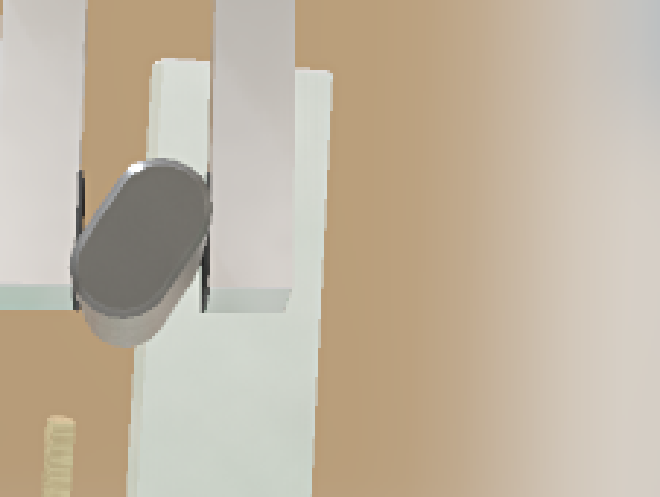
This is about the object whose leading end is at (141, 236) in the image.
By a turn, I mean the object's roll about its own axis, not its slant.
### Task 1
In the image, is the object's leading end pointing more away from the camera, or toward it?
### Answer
toward
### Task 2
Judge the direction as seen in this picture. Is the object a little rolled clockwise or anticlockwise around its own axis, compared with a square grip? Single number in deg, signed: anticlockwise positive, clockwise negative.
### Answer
-31.9
